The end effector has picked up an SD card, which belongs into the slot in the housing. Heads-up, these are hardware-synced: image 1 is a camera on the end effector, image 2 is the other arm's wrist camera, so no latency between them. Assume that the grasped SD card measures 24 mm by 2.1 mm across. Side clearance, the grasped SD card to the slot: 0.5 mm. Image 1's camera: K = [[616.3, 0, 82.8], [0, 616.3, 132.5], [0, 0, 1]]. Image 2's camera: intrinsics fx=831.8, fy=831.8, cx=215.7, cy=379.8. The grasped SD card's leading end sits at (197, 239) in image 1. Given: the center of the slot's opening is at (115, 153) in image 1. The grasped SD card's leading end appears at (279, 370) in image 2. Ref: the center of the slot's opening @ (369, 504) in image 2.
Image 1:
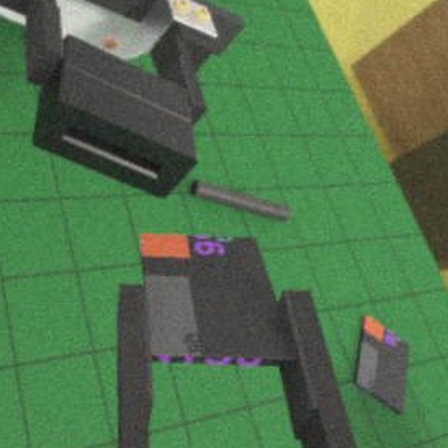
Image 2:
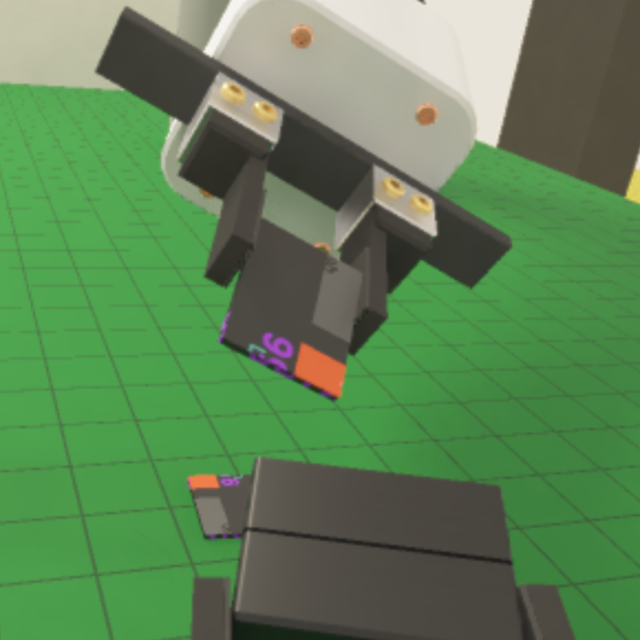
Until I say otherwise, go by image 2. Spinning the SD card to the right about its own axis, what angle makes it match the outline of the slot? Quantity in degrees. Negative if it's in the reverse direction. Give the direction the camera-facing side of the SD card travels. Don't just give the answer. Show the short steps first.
Across its leading end, its midline runs from (219, 339) to (336, 400)
Matched to the slot, that would run from (212, 358) to (347, 382)
So it's rolled about 27° to the right
Answer: -27
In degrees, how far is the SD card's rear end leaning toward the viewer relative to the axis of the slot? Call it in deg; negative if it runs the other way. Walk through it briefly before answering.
Leading end at (279, 370)
30 mm back along its center line: (308, 254)
If it were straight, that would be at (292, 276)
The difference has a component of 24.6 px toward the viewer
At about 4.27 px/mm, that's 24.6 / 4.27 = 5.8 mm
Its rear end leans asin(5.8 / 30) = 11° that way, so its leading end points away from the viewer
Answer: 11
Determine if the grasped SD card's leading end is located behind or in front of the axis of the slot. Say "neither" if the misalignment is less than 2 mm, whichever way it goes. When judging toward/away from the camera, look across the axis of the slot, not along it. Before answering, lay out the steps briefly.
Image 2: leading end at (279, 370), slot at (369, 504)
Image 1: leading end at (197, 239), slot at (115, 153)
Let g be the gap along the axis, d the offset away from image 2's camera, and s the offset to the right in image 2
s ≈ -16.3 mm
In image 2 it looks 22.7 mm out along the axis: 0.75 g - 0.66 d - 0.05 s = 22.7
In image 1 it looks 17.9 mm out along the axis: 0.68 g + 0.62 d - 0.4 s = 17.9
Solving: g = 23.1 mm, d = -6.9 mm
Answer: in front
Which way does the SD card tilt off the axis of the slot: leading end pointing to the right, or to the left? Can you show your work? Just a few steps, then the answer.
Leading end at (279, 370)
30 mm back along its center line: (308, 254)
If it were straight, that would be at (292, 276)
The difference has a component of 15.1 px to the right
At about 5.03 px/mm, that's 15.1 / 5.03 = 3.0 mm
Its rear end leans asin(3.0 / 30) = 6° that way, so its leading end points to the left
Answer: left
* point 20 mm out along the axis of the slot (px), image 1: (114, 216)
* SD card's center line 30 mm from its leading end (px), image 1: (221, 351)
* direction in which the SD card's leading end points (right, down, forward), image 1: [0.03, -0.48, 0.88]
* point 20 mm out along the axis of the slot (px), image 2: (370, 418)
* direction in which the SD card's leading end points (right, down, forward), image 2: [-0.23, 0.77, -0.60]
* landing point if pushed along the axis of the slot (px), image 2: (266, 465)
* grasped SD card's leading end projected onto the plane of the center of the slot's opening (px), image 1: (188, 163)
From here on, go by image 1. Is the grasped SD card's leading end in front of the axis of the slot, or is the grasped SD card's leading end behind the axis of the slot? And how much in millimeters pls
behind, 4.5 mm
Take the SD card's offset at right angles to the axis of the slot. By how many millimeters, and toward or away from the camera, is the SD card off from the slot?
4.5 mm away from the camera.
